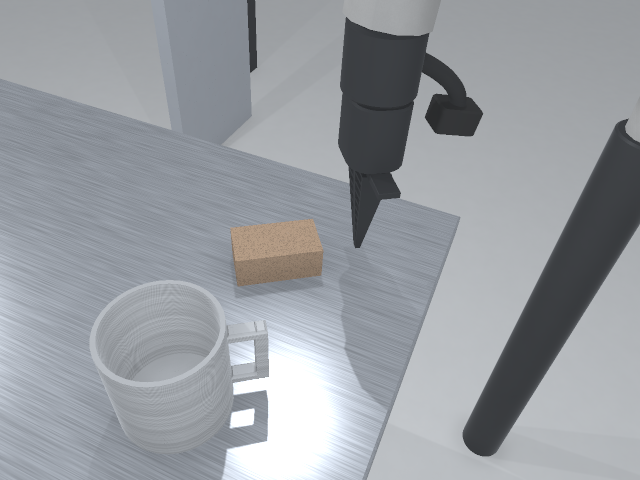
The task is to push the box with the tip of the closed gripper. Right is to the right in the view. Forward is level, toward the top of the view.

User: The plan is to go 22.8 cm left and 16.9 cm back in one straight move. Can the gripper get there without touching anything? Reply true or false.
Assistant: false
